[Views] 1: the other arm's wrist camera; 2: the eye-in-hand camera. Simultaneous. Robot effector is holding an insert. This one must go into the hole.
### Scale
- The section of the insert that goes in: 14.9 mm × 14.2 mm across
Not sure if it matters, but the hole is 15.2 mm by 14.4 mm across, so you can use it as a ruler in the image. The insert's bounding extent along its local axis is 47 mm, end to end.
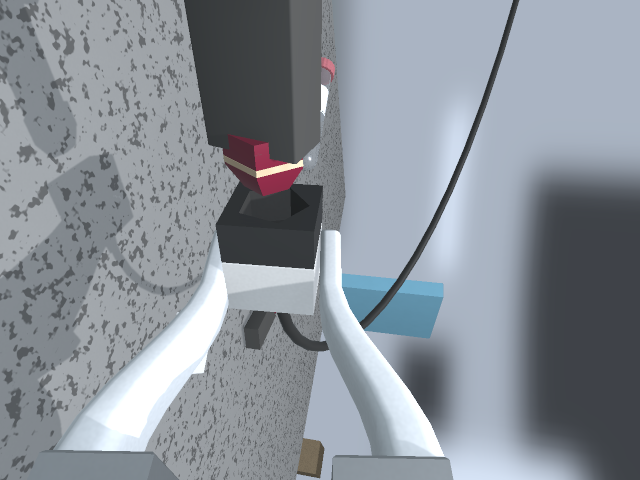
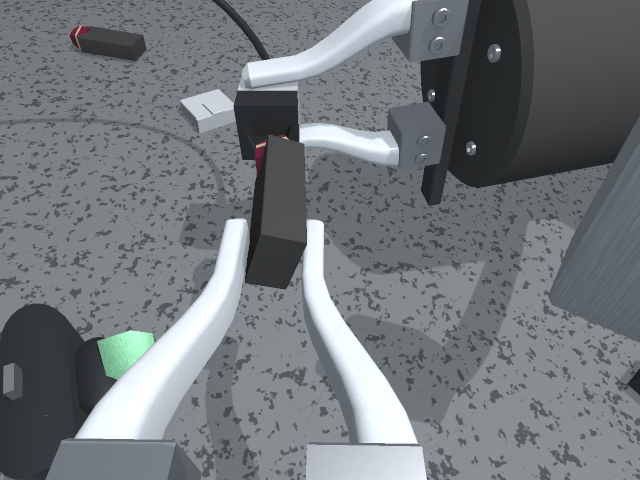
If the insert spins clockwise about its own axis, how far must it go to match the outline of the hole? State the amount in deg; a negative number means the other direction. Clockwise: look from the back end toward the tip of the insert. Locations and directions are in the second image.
-18
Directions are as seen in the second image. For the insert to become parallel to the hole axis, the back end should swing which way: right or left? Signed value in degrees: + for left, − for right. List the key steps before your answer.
Tip at (279, 147)
30 mm back along its center line: (276, 214)
If it were straight, that would be at (272, 214)
The difference has a component of 4.4 px right
At about 3.86 px/mm, that's 4.4 / 3.86 = 1.1 mm
Its back end leans asin(1.1 / 30) = 2° that way, so its tip points left
Final answer: 2
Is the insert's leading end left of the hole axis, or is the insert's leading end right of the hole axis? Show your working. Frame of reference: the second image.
Tip at (279, 147), hole at (267, 134)
Gap along the axis ≈ 7.0 mm
Pushed straight in, it lands at (280, 134)
Its miss has a component of 12.9 px right
Scale that way ≈ 3.13 px/mm
Offset = 12.9 / 3.13 = 4.1 mm
Final answer: right
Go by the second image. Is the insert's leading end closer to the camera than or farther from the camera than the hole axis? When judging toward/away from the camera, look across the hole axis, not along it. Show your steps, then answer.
The second image: tip at (279, 147), hole at (267, 134)
The first image: tip at (268, 183), hole at (273, 203)
Let g be the gap along the axis, d the offset away from the second image's camera, and s the offset to the right in the second image
s ≈ 4.1 mm
In the second image it looks 3.1 mm out along the axis: 0.55 g + 0.83 d - 0.02 s = 3.1
In the first image it looks 4.0 mm out along the axis: 0.86 g + 0.2 d - 0.47 s = 4.0
Solving: g = 7.1 mm, d = -0.9 mm
Final answer: closer
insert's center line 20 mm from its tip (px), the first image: (260, 80)
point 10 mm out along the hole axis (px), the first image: (271, 161)
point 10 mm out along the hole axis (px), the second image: (265, 152)
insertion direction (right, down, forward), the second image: [0.00, -0.74, 0.68]
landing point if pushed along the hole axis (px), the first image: (270, 213)
